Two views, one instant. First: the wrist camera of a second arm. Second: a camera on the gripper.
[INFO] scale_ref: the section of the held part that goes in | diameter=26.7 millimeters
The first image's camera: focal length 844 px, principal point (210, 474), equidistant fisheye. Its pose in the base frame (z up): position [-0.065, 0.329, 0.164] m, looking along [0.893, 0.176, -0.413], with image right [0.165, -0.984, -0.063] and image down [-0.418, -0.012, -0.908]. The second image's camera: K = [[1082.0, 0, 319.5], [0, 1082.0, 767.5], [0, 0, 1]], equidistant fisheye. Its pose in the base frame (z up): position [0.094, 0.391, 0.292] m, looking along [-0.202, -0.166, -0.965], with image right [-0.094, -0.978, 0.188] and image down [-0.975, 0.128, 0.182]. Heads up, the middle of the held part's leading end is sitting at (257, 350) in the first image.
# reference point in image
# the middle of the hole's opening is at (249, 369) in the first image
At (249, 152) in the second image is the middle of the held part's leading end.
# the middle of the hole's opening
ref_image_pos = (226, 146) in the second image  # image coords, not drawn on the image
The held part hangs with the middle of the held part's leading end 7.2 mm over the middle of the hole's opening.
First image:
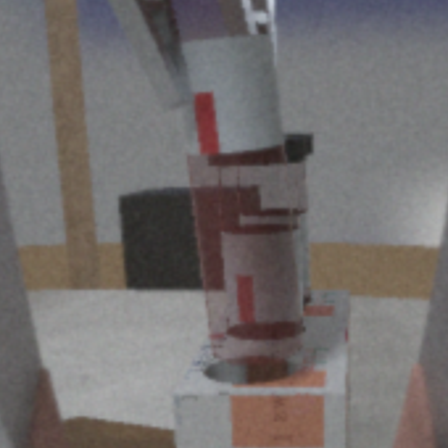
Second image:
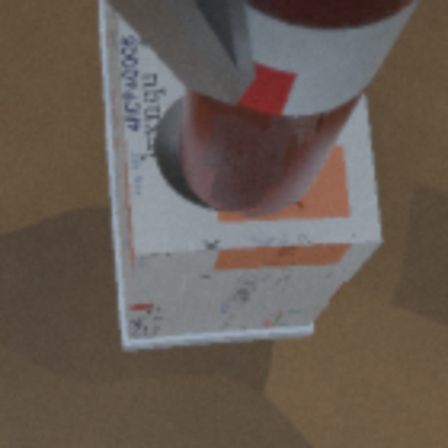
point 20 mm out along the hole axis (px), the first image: (246, 304)
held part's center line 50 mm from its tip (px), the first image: (239, 181)
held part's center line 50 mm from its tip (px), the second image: (280, 55)
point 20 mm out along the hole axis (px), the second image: (238, 106)
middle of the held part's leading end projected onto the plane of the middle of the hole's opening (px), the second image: (244, 165)
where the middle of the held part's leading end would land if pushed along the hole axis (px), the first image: (258, 374)
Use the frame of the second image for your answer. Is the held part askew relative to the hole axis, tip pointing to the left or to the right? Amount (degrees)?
right, 1.0°
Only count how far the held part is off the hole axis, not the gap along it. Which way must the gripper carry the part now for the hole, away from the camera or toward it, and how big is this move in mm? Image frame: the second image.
Away from the camera, 3.1 mm.
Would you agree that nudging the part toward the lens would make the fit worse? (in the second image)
Yes
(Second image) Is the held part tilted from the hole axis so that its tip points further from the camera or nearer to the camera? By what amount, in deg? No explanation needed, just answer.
further, 4.7°
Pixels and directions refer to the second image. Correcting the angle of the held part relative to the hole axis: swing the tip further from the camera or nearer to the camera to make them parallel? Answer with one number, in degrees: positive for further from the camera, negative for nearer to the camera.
-4.7
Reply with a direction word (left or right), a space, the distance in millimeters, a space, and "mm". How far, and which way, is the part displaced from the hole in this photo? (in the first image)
right 2.6 mm
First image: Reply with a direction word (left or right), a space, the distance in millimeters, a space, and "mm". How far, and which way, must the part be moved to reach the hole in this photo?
left 2.6 mm
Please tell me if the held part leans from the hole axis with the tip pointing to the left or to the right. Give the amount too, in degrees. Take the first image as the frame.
right, 3.1°
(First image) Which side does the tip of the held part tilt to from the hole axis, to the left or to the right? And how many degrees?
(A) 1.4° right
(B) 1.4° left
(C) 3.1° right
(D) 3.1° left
C
